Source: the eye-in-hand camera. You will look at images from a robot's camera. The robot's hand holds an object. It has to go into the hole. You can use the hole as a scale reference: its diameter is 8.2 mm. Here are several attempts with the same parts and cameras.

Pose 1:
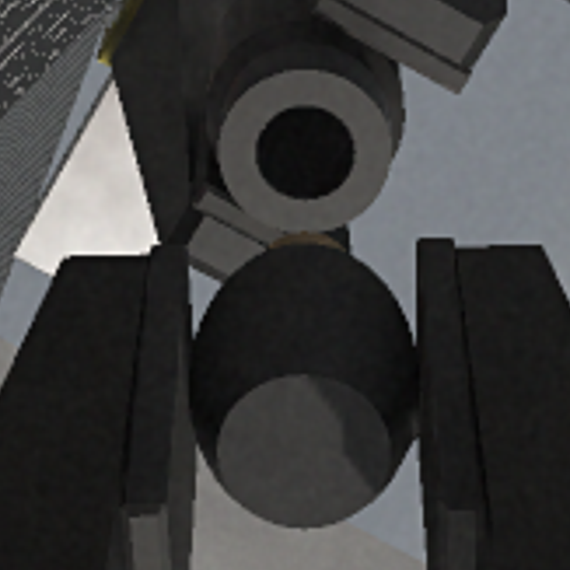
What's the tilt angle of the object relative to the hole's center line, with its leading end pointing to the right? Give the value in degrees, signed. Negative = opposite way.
0

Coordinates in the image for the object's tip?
(304, 276)

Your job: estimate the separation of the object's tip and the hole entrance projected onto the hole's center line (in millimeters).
26.7 mm

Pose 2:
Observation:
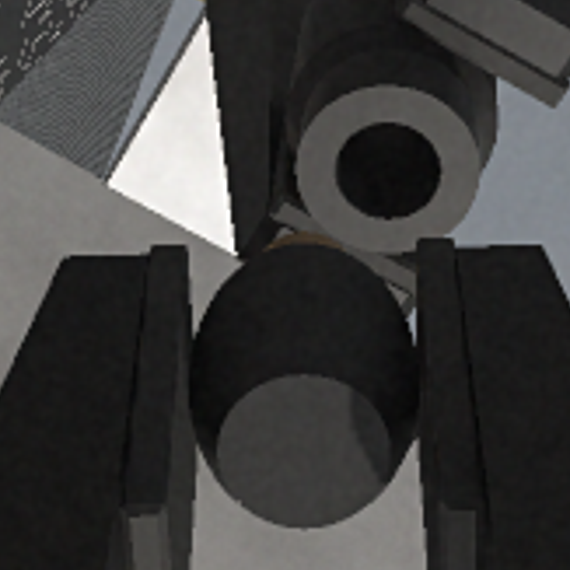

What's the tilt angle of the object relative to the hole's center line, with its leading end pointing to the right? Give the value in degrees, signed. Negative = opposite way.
-3

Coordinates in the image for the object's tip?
(304, 276)

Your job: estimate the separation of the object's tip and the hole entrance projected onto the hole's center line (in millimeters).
16.7 mm
